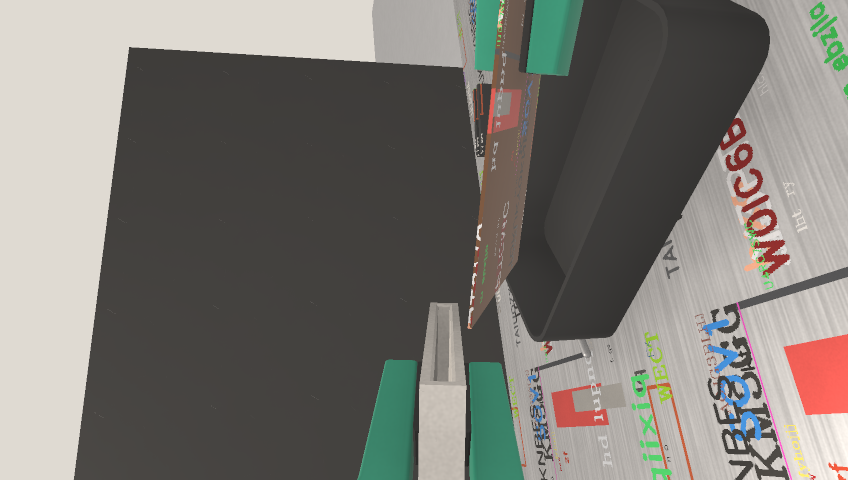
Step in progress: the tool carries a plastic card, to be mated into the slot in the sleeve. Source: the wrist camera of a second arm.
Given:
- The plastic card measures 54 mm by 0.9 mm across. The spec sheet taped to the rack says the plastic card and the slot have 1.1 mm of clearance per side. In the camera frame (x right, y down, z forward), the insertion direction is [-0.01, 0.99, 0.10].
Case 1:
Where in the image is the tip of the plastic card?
[496, 289]
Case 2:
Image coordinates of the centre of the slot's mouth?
[443, 333]
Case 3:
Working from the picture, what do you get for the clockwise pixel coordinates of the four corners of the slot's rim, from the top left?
[438, 304], [449, 304], [452, 380], [433, 379]
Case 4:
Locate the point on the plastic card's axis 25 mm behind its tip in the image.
[506, 201]
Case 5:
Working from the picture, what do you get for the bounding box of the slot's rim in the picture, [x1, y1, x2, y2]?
[433, 304, 452, 380]
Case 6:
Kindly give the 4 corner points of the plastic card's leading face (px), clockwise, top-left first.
[513, 262], [516, 262], [472, 327], [469, 326]
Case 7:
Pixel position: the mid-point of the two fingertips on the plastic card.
[521, 72]
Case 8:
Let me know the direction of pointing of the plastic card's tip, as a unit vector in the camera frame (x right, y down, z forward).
[-0.06, 0.95, 0.29]
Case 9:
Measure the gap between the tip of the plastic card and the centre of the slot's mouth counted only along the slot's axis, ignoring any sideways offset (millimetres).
4.6 mm
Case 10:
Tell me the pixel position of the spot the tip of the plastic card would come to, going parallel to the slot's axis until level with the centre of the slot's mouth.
[496, 305]
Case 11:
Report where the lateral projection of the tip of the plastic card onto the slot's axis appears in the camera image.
[443, 313]
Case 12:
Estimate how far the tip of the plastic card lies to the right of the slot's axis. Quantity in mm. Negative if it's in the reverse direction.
12.8
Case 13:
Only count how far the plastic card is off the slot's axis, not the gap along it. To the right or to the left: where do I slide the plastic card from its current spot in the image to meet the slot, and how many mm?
To the left, 12.8 mm
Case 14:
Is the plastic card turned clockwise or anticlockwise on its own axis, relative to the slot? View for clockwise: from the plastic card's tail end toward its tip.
clockwise
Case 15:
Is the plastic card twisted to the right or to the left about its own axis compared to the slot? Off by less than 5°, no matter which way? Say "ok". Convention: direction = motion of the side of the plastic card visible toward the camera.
left
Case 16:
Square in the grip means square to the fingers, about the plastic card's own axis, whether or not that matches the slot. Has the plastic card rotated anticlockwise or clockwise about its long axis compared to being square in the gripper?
anticlockwise
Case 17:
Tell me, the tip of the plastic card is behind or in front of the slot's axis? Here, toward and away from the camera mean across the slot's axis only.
behind
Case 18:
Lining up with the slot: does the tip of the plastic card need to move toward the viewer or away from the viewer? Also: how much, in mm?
toward, 29.2 mm
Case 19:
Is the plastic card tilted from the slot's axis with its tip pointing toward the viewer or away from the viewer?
away
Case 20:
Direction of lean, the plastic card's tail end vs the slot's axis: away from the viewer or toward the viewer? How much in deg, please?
toward, 11°
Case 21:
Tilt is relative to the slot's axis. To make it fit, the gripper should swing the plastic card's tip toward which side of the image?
Right
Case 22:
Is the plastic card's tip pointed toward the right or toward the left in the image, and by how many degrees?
Toward the left, 4°
